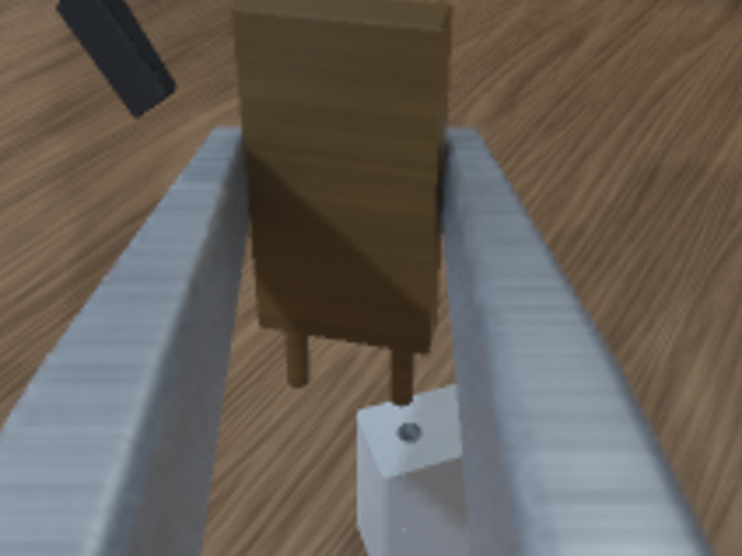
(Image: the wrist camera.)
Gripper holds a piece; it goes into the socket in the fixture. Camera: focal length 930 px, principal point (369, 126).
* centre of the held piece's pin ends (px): (349, 390)
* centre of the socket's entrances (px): (455, 419)
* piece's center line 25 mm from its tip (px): (347, 285)
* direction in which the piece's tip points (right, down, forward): [0.00, 0.85, 0.52]
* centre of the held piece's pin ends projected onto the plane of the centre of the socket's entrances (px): (350, 449)
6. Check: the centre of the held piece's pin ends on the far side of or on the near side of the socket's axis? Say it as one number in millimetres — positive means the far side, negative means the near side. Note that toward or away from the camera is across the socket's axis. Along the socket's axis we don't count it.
-8.1
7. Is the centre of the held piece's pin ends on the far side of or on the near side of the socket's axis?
near side
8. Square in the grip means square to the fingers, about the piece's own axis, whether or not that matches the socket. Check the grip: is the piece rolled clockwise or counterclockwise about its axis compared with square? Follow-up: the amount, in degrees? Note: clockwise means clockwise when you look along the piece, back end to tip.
13° clockwise
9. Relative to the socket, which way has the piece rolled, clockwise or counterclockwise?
clockwise
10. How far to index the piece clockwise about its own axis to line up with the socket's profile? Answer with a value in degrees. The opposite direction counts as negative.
-32
